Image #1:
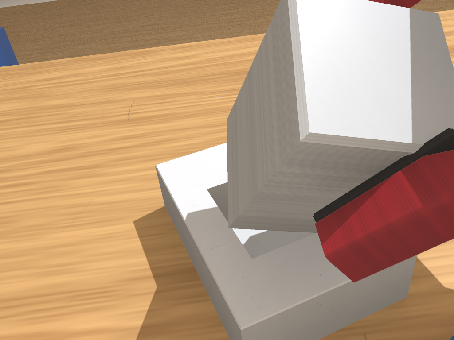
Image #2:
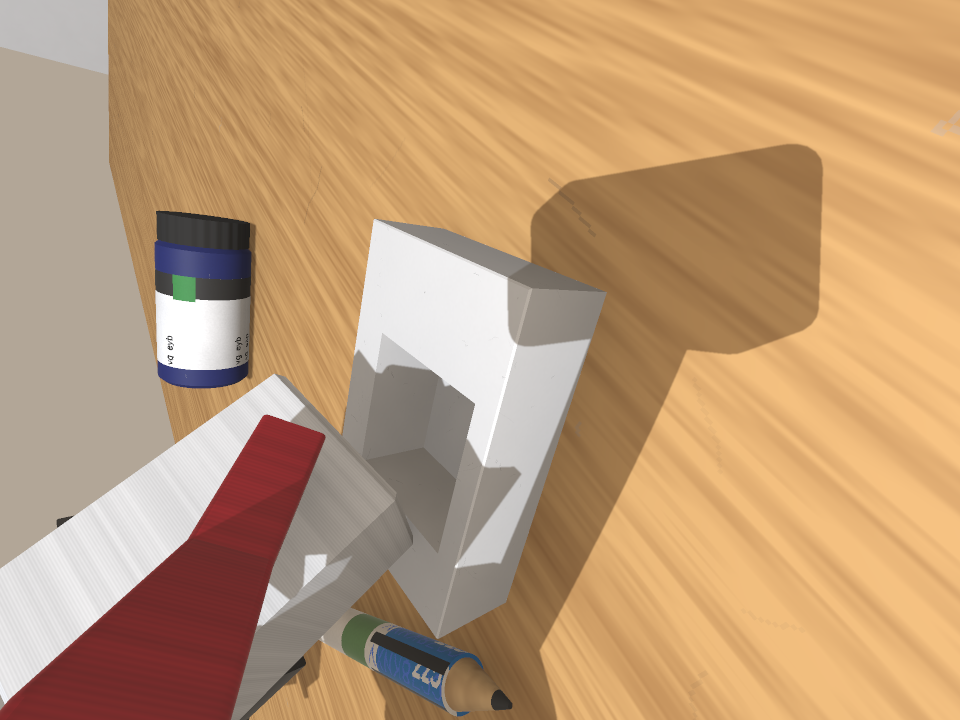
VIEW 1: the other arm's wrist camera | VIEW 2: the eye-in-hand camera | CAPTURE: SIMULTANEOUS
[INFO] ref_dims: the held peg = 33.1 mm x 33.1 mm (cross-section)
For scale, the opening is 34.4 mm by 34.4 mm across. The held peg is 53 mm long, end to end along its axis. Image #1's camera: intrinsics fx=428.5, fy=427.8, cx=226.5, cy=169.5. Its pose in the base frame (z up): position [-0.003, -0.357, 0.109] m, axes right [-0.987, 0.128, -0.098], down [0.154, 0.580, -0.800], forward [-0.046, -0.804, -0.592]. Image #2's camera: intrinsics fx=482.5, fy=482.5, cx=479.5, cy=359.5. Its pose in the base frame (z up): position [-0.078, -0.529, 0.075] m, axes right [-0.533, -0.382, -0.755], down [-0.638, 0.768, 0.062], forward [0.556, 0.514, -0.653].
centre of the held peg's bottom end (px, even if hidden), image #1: (282, 176)
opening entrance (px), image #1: (277, 202)
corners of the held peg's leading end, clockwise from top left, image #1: (229, 125), (325, 135), (337, 231), (231, 225)
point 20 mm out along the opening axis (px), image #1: (275, 149)
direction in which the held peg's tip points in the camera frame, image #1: [-0.22, 0.39, 0.89]
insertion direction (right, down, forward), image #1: [0.10, 0.80, 0.59]
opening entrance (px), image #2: (408, 437)
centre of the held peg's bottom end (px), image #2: (354, 462)
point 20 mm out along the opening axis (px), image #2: (317, 455)
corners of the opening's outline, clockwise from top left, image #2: (382, 332), (475, 403), (437, 553), (361, 460)
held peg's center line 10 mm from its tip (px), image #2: (312, 498)
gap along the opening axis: 12.1 mm
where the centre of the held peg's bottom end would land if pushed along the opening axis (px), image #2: (406, 450)
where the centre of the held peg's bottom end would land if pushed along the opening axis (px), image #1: (283, 208)
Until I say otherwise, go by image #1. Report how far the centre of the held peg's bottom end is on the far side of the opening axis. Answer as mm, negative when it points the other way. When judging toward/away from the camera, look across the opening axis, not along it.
-2.9
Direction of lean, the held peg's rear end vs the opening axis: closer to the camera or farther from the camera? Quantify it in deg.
closer, 29 deg
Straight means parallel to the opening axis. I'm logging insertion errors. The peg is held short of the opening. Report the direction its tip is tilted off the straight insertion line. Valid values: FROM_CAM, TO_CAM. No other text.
FROM_CAM
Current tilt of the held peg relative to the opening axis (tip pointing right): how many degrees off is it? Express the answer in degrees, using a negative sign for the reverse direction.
-20
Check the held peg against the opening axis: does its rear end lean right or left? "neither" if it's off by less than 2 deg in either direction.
right
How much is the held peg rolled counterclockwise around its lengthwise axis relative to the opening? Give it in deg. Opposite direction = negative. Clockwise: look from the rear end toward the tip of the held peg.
-21
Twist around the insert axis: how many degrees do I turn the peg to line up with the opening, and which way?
21°, counterclockwise
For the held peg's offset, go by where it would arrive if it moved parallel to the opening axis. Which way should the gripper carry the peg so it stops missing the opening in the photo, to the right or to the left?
It should carry it to the left.
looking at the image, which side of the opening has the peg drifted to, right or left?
right
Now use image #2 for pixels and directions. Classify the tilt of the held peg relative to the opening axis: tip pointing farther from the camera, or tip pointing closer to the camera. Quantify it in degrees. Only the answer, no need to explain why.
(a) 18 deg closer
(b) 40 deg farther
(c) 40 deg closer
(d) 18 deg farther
a
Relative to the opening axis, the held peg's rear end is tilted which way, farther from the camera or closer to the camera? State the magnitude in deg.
farther, 18 deg
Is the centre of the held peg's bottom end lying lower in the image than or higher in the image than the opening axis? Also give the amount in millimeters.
lower, 2.8 mm
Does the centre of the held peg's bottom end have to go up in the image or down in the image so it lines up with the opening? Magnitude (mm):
up, 2.8 mm
